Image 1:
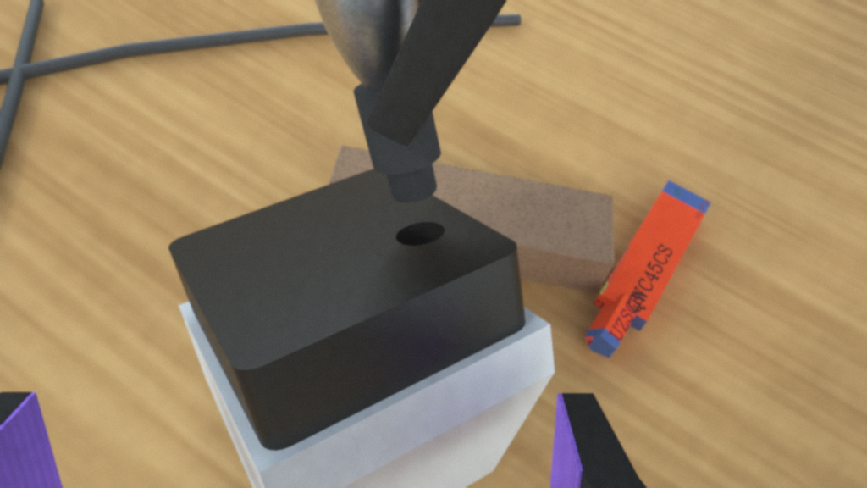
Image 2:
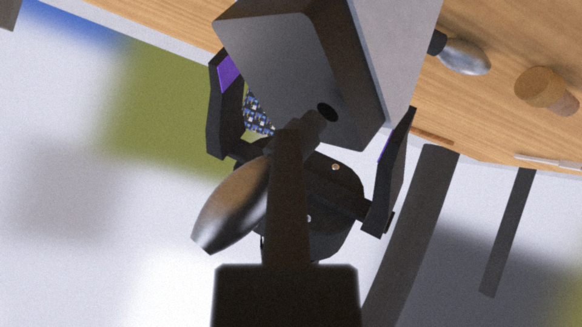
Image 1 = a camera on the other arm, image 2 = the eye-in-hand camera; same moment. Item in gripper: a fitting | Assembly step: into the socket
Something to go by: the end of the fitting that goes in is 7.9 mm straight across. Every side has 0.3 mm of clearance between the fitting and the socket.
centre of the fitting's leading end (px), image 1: [414, 192]
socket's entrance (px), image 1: [420, 233]
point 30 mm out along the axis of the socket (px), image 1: [387, 58]
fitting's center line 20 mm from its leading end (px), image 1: [388, 79]
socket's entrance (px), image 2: [327, 112]
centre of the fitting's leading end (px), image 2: [317, 118]
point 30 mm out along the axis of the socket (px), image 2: [270, 179]
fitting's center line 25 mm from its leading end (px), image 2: [264, 176]
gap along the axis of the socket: 6.1 mm
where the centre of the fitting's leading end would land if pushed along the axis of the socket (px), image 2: [328, 105]
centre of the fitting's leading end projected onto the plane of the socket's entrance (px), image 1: [420, 223]
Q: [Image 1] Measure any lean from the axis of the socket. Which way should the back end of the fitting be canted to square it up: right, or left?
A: It should be canted right.
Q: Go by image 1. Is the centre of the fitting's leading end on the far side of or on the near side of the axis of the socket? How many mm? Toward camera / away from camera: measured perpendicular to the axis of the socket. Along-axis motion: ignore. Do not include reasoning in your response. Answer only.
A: far side, 3.7 mm
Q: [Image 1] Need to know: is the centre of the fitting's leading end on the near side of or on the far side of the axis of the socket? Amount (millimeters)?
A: far side, 3.7 mm
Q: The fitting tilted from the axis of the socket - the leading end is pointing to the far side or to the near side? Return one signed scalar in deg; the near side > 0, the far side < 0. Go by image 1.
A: -1
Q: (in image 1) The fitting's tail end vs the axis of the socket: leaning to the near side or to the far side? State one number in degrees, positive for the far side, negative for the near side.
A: -1
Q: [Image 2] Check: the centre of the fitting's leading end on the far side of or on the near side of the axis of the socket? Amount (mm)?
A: near side, 3.5 mm
